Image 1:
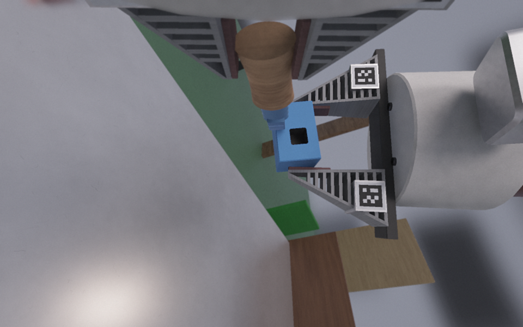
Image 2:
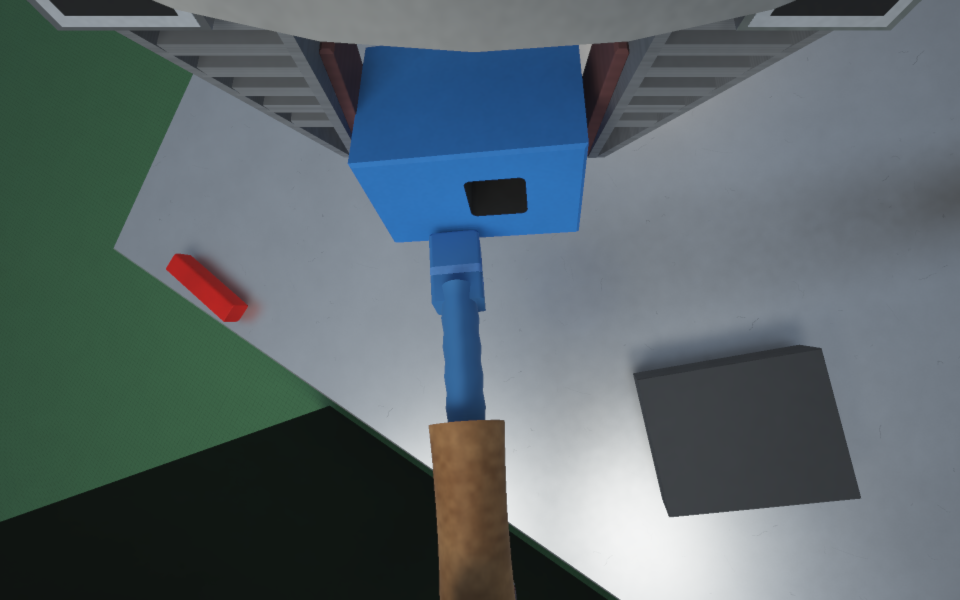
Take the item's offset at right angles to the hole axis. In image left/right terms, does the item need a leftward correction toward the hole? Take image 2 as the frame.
No
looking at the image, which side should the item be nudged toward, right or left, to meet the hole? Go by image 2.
right
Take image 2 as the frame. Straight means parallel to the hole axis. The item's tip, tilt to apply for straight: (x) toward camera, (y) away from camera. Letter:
y
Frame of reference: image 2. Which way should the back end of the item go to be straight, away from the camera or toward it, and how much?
Toward the camera, 6 degrees.
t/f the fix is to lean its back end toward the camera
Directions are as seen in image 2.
true
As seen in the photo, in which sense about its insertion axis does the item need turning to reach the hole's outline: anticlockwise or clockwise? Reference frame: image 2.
anticlockwise
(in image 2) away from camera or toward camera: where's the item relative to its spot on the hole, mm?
away from camera, 13.4 mm
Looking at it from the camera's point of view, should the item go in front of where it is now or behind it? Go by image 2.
front
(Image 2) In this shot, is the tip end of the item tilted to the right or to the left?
It's tilted to the left.
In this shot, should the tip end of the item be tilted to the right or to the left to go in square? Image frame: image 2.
It should be tilted to the right.
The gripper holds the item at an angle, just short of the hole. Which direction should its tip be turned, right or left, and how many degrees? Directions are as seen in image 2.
Right, 5 degrees
